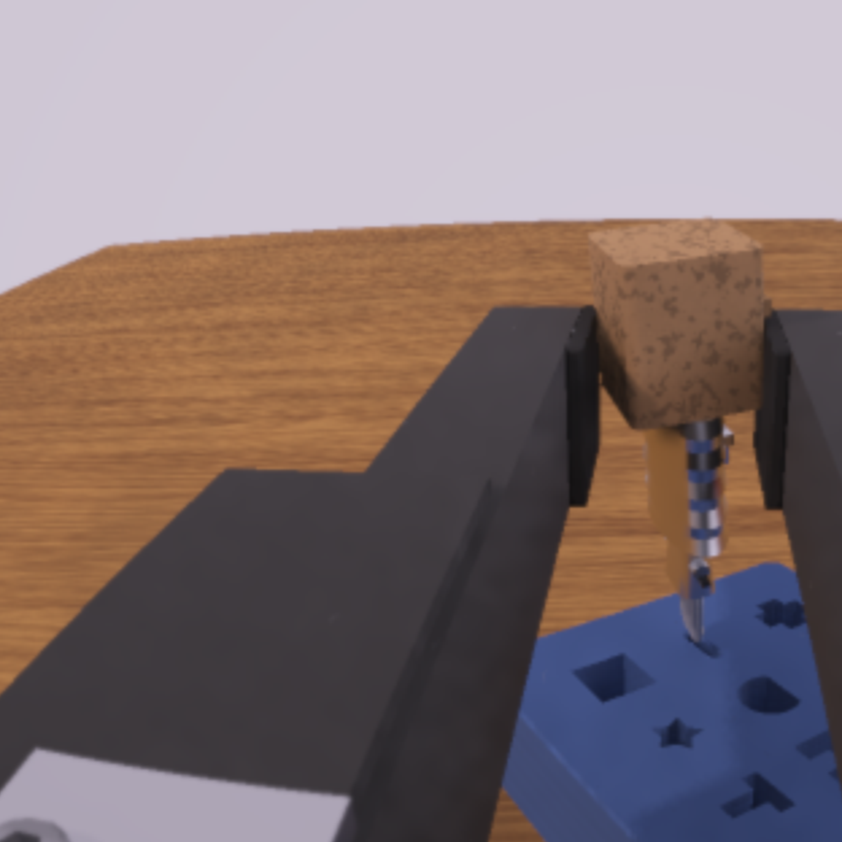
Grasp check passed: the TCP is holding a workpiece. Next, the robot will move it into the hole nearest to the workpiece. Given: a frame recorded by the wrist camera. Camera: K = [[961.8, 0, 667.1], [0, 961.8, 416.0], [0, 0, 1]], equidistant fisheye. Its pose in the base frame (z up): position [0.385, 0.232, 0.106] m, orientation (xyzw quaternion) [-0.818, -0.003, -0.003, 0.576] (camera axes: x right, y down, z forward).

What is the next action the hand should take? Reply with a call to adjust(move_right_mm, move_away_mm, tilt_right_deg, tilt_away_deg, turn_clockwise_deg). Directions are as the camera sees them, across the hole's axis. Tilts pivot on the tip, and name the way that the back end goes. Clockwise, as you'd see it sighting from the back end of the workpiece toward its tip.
adjust(1.7, 0.7, 3, 5, -17)

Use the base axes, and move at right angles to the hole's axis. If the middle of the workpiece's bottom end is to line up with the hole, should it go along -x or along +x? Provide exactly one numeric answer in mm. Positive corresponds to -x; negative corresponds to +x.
-2

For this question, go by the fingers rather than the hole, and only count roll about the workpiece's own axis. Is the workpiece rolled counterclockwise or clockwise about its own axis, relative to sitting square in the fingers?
counterclockwise

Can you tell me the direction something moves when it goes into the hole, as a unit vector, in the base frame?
[0.00, 0.00, -1.00]

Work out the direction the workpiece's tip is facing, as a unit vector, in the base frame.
[0.06, 0.09, -0.99]

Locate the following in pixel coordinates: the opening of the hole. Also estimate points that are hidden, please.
[703, 644]

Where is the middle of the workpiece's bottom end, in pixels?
[692, 631]

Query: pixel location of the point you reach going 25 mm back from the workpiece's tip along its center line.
[685, 492]

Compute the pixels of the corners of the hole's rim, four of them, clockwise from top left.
[684, 634], [693, 631], [722, 653], [713, 657]

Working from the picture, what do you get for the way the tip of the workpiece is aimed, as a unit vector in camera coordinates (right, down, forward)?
[0.05, 0.91, 0.42]

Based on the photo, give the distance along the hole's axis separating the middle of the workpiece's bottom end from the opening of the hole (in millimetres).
3

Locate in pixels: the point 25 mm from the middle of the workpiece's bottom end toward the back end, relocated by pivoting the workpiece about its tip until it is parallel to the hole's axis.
[696, 485]

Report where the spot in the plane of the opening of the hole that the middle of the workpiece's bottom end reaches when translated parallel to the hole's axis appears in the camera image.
[692, 646]
